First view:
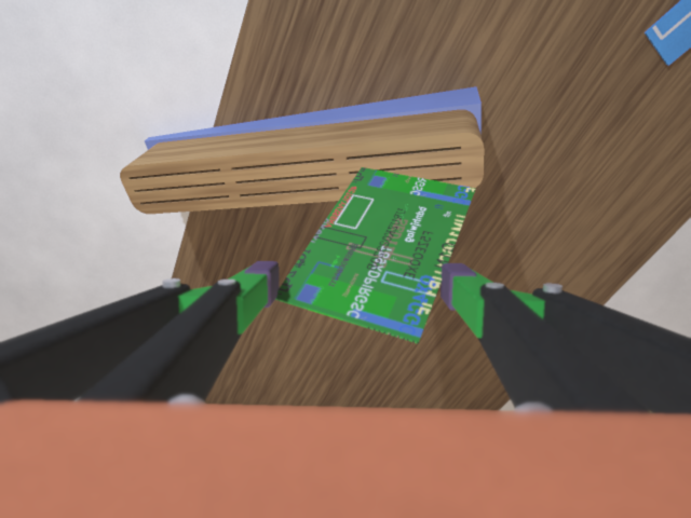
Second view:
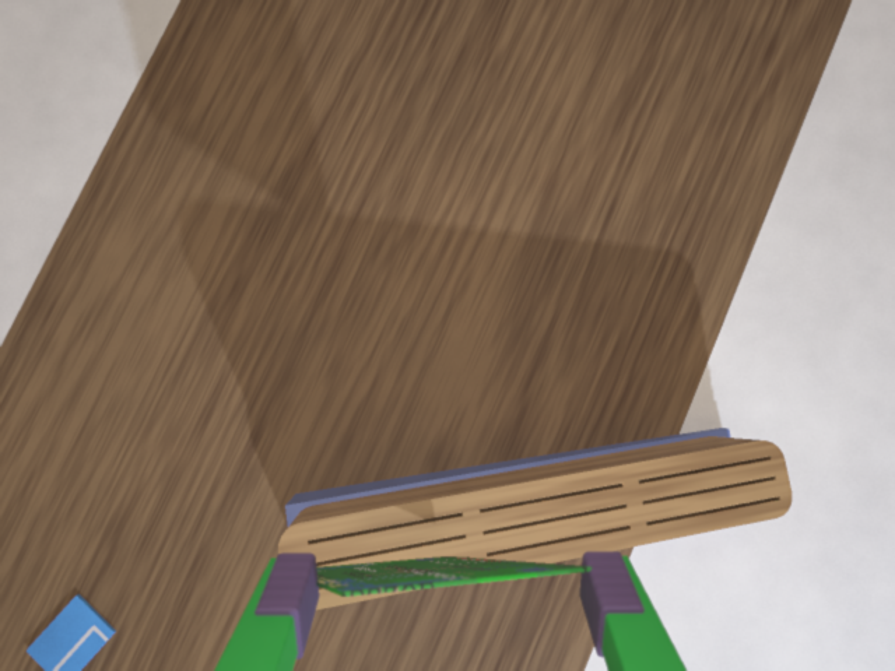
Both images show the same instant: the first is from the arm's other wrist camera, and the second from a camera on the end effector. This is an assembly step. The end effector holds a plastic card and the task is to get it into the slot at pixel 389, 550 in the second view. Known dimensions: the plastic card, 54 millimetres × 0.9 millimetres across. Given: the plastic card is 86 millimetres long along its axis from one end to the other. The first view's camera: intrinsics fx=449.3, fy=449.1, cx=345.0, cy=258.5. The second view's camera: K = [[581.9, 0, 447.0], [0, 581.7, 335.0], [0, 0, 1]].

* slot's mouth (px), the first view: (403, 168)
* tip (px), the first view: (416, 177)
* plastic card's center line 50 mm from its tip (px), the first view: (378, 249)
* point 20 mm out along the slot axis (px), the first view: (401, 186)
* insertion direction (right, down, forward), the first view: [0.15, -0.57, 0.81]
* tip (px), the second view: (370, 564)
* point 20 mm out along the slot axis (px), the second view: (390, 565)
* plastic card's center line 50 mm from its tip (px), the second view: (420, 571)
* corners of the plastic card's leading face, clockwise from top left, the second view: (290, 569), (444, 556), (444, 559), (290, 572)
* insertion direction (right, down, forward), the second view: [-0.12, 0.12, 0.99]
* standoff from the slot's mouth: 12.3 mm
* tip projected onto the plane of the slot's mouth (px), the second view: (371, 554)
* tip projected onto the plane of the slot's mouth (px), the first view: (416, 166)
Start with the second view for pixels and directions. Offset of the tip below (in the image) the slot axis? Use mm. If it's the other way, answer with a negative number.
1.2
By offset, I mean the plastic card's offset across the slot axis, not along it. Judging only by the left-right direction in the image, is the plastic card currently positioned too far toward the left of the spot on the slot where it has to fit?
Yes
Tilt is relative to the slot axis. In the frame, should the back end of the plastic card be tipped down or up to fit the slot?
down
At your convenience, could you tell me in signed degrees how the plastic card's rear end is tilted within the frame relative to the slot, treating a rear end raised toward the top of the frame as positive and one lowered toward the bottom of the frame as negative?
+11°
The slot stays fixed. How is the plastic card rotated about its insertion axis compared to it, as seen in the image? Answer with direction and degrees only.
clockwise 8 degrees
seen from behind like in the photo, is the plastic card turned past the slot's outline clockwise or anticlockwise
clockwise
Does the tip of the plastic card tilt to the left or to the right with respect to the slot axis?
left
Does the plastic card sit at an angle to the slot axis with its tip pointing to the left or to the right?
left
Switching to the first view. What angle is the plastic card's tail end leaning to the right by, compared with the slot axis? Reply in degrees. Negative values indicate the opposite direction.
-15
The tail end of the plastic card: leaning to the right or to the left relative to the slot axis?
left
